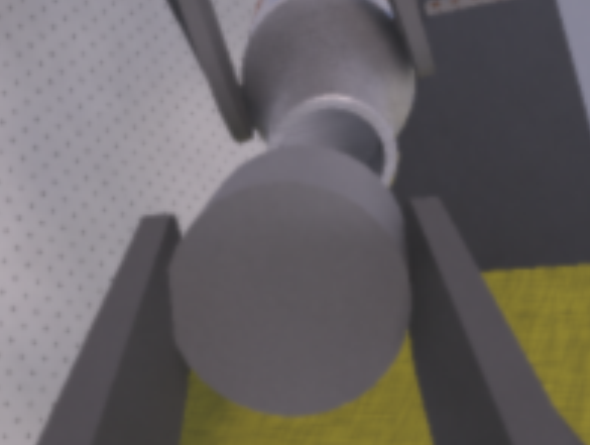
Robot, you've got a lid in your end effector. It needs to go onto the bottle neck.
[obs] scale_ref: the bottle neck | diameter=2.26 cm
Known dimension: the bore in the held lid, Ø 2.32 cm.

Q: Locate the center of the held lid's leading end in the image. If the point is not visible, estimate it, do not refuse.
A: [303, 246]

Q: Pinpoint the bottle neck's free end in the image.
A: [331, 160]

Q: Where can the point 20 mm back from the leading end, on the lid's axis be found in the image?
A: [289, 294]

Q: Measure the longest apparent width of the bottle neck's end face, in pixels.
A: 126 px

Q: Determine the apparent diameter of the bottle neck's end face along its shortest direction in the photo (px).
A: 119 px

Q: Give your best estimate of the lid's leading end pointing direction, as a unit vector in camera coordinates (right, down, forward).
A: [0.09, -0.24, 0.97]

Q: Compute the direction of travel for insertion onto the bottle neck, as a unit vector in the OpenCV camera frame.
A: [0.01, -0.38, 0.92]

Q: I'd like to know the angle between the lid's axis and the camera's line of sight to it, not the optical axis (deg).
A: 17 degrees

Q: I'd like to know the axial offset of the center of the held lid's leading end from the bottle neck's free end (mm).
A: 39.5 mm

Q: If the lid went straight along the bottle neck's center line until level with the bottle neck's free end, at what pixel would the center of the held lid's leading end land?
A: [305, 150]

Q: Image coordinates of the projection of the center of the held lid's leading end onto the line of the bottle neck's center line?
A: [337, 258]

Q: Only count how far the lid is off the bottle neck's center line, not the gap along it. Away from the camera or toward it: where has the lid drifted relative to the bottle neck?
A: Toward it

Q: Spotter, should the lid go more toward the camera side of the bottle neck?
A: No

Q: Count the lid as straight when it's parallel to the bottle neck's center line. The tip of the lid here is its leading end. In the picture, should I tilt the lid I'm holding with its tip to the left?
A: Yes

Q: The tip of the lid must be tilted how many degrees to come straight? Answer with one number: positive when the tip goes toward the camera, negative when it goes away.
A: +9°

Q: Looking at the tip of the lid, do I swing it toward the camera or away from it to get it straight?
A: Toward
